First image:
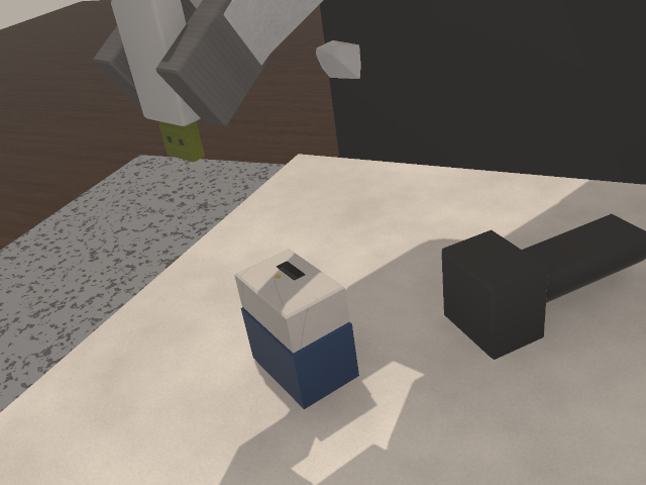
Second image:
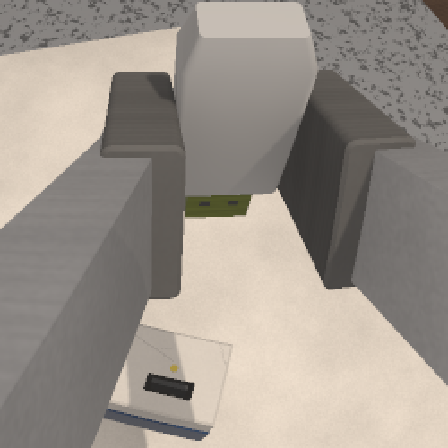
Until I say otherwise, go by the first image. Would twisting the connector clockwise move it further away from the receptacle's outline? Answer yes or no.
No

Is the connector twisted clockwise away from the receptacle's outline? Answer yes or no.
No

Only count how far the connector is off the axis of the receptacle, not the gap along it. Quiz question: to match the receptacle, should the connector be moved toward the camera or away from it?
Away from it

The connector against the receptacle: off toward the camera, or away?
toward the camera

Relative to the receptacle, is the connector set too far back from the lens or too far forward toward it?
Too far forward toward the lens, 10.2 mm.

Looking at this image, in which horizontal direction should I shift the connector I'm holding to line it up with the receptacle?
To the right.
